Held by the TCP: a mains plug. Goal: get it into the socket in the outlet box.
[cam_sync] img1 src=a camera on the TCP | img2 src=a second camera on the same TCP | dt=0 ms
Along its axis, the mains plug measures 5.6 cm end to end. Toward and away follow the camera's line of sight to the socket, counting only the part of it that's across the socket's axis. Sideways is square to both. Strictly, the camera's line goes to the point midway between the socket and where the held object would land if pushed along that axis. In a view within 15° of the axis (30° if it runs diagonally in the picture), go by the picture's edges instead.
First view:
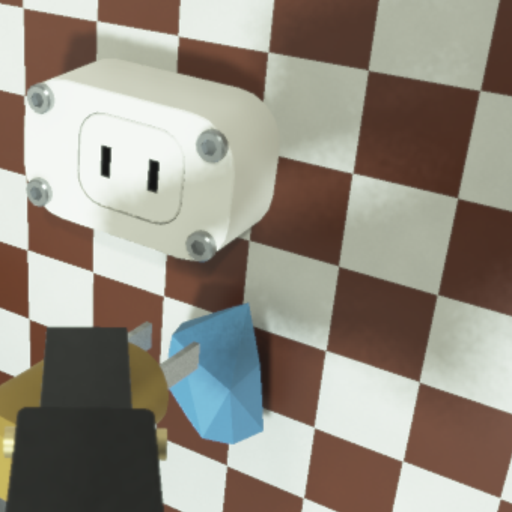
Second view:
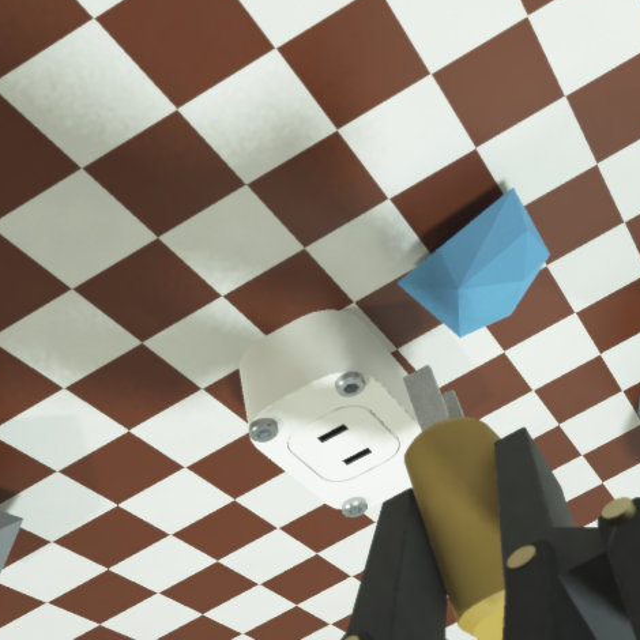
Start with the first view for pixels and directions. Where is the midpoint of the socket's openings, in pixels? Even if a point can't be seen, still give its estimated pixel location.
(129, 168)
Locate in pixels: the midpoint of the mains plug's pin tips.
(173, 343)
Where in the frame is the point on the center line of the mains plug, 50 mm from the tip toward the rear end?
(14, 448)
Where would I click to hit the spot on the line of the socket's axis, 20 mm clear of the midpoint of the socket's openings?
(76, 197)
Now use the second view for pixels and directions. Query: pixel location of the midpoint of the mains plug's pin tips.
(429, 384)
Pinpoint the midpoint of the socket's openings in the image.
(345, 445)
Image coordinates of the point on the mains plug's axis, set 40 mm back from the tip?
(489, 546)
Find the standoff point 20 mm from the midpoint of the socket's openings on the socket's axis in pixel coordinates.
(361, 512)
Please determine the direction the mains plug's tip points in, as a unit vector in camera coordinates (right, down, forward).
[-0.32, -0.73, 0.60]
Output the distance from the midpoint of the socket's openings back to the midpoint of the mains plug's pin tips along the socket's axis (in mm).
13.6 mm
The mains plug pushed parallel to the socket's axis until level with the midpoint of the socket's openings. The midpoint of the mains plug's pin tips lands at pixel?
(413, 340)
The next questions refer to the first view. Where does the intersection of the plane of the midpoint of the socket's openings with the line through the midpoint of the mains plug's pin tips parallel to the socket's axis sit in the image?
(204, 318)
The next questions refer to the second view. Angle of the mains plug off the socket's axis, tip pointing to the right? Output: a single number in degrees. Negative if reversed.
-2
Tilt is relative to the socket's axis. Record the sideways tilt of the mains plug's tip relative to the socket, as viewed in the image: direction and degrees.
Left, 2°
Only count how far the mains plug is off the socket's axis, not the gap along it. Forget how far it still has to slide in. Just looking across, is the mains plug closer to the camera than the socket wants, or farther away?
closer
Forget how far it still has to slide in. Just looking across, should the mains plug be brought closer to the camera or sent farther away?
farther away
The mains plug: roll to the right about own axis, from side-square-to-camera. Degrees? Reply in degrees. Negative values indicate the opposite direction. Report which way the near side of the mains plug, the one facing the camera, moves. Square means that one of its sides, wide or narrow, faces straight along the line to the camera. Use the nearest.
-14
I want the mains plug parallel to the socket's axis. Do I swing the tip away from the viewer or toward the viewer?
Away
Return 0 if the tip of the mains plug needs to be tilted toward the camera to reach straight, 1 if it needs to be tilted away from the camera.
1
